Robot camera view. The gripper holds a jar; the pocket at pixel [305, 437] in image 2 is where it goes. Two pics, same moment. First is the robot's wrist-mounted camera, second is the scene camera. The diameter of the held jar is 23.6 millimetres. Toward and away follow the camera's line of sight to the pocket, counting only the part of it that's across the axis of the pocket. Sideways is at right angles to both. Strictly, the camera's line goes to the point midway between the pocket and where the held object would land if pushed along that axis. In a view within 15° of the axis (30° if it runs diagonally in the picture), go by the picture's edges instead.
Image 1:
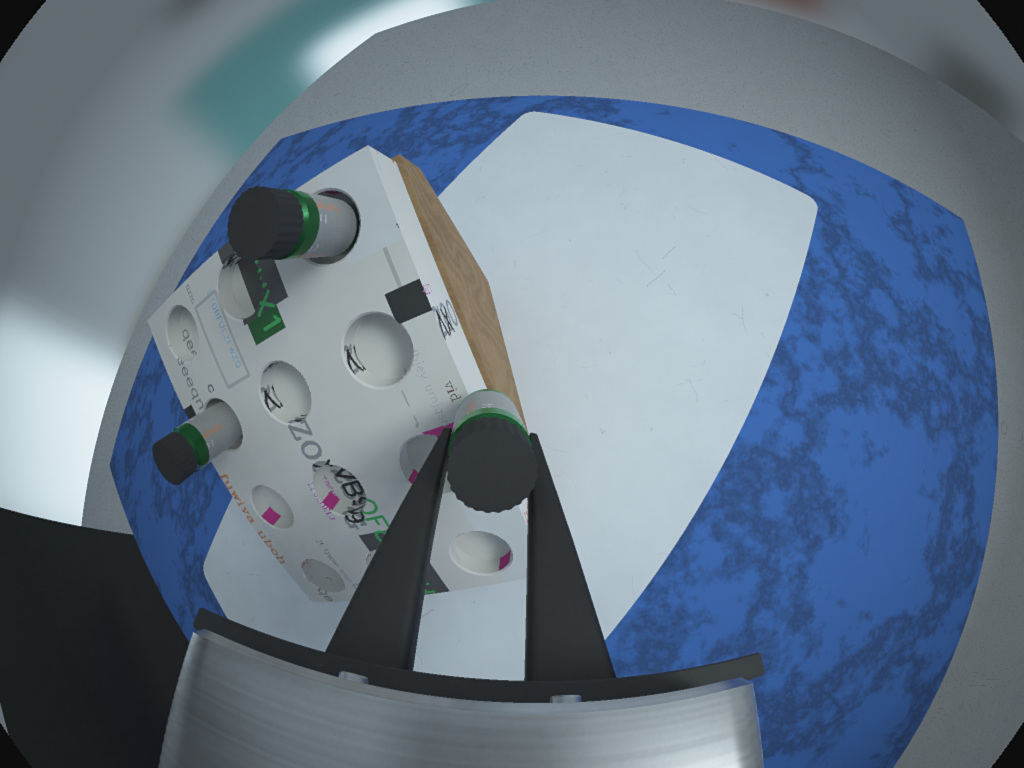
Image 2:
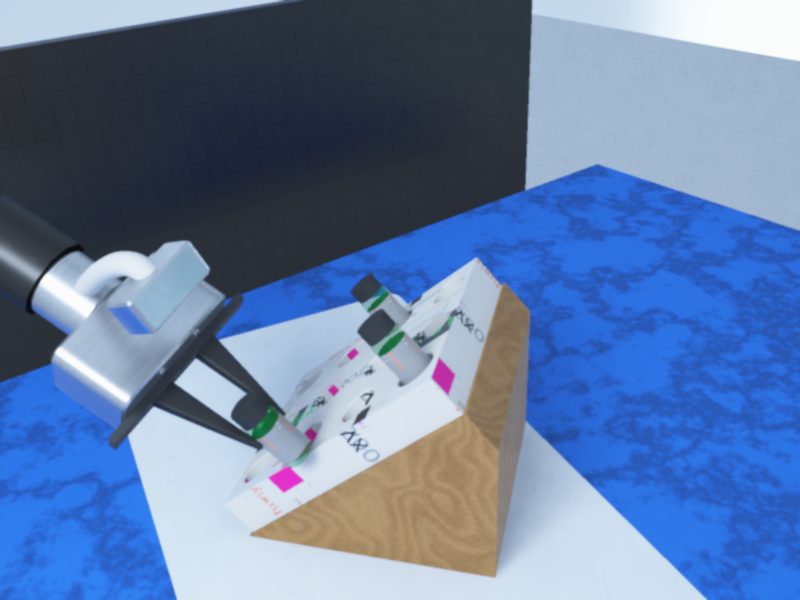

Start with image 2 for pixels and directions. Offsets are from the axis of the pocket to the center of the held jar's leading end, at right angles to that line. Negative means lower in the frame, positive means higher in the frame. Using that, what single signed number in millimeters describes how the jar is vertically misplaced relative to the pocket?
-11.3 mm
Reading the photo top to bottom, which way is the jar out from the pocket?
Toward the bottom
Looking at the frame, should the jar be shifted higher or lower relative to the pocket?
Higher
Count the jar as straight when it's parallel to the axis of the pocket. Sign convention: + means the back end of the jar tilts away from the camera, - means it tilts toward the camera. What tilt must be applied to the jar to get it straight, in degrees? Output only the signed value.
+13
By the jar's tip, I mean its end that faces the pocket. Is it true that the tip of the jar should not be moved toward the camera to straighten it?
No
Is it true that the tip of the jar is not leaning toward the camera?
Yes
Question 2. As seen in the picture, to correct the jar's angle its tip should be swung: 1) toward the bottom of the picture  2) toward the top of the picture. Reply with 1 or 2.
1
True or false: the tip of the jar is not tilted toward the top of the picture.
False
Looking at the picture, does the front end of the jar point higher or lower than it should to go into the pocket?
higher
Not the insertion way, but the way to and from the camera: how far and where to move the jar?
33.7 mm farther from the camera
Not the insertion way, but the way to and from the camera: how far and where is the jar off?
33.7 mm too close to the camera
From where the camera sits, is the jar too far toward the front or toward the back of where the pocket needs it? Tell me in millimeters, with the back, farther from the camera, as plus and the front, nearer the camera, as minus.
-33.7 mm
